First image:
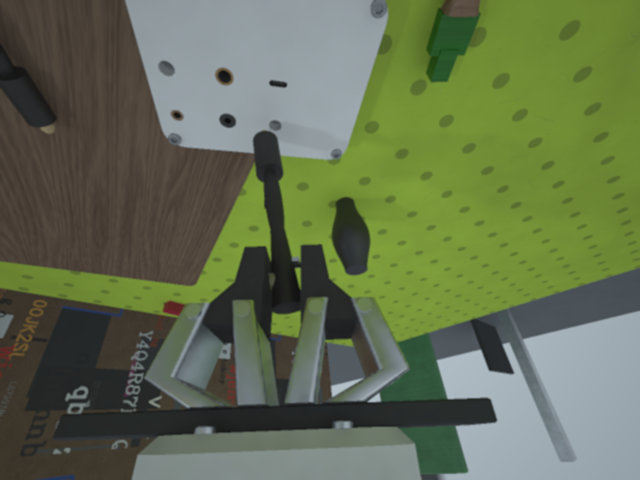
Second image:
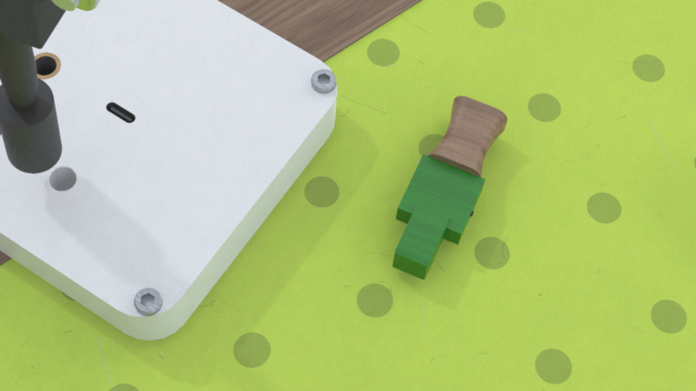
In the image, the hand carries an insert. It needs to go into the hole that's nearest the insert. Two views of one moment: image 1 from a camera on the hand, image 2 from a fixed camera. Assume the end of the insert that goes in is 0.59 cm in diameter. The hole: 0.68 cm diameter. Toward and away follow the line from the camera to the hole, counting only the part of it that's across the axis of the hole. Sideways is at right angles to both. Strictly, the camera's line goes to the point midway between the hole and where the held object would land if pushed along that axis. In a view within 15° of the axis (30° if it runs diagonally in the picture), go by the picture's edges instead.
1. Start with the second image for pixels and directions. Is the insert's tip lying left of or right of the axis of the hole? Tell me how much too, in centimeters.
Left, 0.44 cm
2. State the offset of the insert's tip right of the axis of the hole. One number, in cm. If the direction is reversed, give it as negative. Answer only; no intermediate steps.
-0.44
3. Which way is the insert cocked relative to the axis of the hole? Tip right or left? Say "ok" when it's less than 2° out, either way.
Left
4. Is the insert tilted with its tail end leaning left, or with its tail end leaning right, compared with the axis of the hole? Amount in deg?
Right, 4°
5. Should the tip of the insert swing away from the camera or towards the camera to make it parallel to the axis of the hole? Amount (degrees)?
Towards, 4°
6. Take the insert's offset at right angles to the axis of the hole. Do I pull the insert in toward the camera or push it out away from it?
Pull it in toward the camera, 4.1 mm.
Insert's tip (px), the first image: [264, 132]
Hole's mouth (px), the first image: [275, 125]
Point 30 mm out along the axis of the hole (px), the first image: [275, 163]
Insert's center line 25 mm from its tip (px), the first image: [268, 164]
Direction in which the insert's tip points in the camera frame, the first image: [-0.19, -0.82, 0.54]
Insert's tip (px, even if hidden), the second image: [37, 162]
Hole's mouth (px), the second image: [62, 178]
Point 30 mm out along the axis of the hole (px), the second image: [41, 118]
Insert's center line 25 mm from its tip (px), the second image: [27, 114]
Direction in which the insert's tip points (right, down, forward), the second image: [-0.13, 0.41, 0.90]
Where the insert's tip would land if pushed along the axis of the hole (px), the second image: [40, 171]
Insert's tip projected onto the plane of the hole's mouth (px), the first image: [264, 127]
